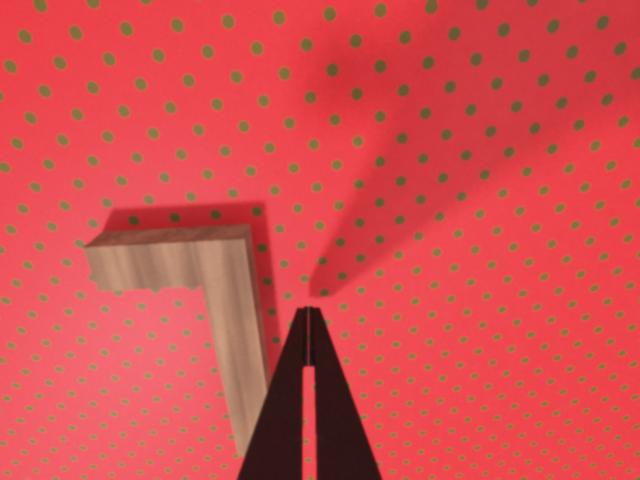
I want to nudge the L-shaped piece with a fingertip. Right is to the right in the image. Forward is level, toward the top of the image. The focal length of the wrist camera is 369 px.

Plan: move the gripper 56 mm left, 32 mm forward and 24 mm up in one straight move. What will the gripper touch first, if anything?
Nothing

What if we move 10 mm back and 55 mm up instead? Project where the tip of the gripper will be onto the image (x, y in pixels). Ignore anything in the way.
(309, 477)

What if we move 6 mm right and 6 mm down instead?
(322, 304)

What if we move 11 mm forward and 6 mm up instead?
(308, 297)

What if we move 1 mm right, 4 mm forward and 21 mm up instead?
(312, 343)
